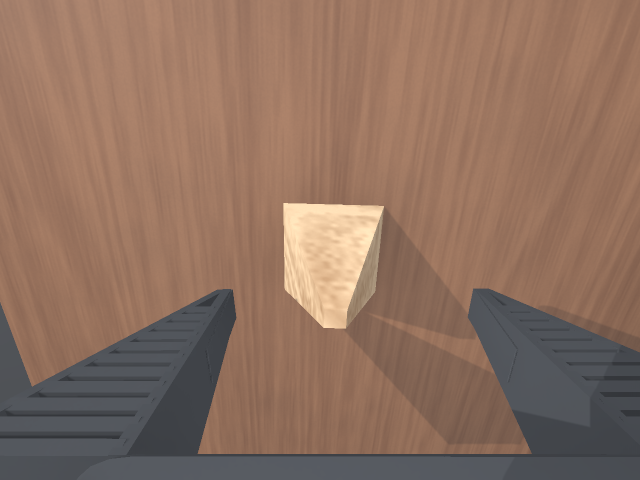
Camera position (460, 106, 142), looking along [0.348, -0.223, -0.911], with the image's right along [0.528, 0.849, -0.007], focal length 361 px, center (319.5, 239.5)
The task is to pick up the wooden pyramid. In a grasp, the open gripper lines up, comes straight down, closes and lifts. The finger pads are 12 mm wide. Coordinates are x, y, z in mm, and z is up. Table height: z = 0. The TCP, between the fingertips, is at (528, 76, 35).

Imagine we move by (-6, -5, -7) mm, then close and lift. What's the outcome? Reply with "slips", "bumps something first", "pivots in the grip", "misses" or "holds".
holds

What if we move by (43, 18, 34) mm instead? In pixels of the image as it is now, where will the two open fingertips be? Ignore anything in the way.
(346, 444) and (627, 445)

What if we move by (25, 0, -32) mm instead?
(282, 301) and (464, 301)

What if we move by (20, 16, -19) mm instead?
(305, 295) and (508, 294)
